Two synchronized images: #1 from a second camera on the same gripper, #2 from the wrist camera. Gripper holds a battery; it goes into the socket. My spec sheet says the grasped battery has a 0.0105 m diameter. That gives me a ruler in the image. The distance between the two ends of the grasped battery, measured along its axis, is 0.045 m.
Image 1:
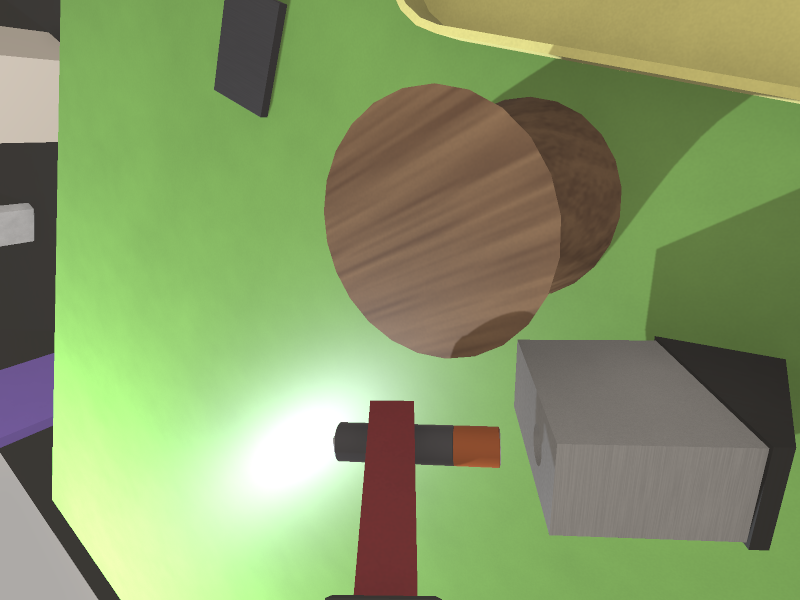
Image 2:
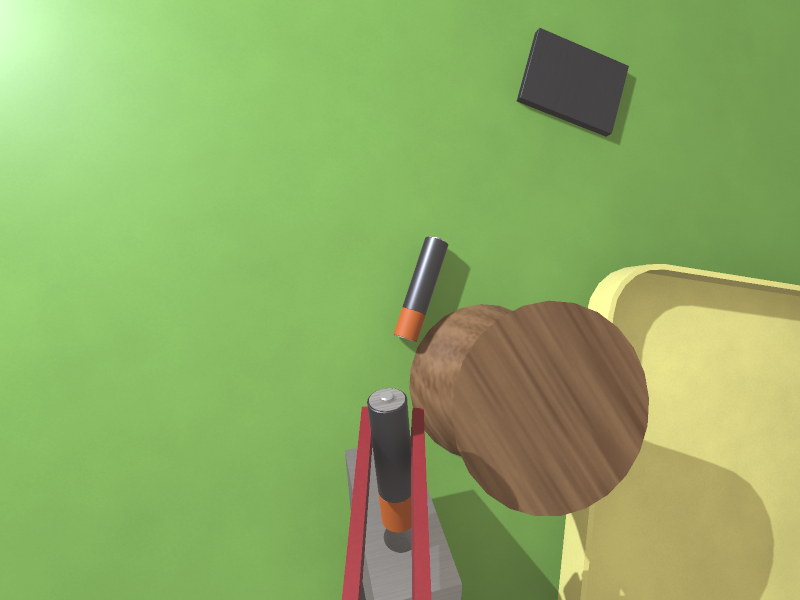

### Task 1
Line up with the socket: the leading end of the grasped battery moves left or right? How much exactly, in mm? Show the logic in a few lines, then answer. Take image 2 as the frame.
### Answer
Tip at (399, 518), socket at (401, 536)
Gap along the axis ≈ 9.7 mm
Pushed straight in, it lands at (399, 538)
Its miss has a component of 1.5 px left
Scale that way ≈ 3.23 px/mm
Offset = 1.5 / 3.23 = 0.5 mm
Answer: right, 0.5 mm
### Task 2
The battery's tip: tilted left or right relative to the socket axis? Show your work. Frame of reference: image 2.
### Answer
Tip at (399, 518)
30 mm back along its center line: (391, 440)
If it were straight, that would be at (397, 445)
The difference has a component of 5.8 px left
At about 3.7 px/mm, that's 5.8 / 3.7 = 1.6 mm
Its tail end leans asin(1.6 / 30) = 3° that way, so its tip points right
Answer: right
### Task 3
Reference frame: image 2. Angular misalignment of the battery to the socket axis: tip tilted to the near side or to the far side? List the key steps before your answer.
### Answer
Tip at (399, 518)
30 mm back along its center line: (391, 440)
If it were straight, that would be at (397, 445)
The difference has a component of 5.4 px to the far side
At about 2.75 px/mm, that's 5.4 / 2.75 = 2.0 mm
Its tail end leans asin(2.0 / 30) = 4° that way, so its tip points to the near side
Answer: near side
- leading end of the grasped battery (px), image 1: (500, 447)
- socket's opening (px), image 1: (537, 444)
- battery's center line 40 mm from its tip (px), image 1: (352, 441)
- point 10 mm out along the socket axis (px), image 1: (498, 443)
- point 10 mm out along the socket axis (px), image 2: (400, 515)
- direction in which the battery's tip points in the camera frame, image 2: [0.07, 0.90, 0.44]
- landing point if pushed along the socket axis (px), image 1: (537, 447)
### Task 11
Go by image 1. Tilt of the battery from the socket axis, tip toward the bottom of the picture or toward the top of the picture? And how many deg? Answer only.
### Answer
down, 1°
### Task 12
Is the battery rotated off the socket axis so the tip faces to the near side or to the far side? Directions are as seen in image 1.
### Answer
near side
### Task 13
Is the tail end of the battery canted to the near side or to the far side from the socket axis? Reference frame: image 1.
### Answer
far side
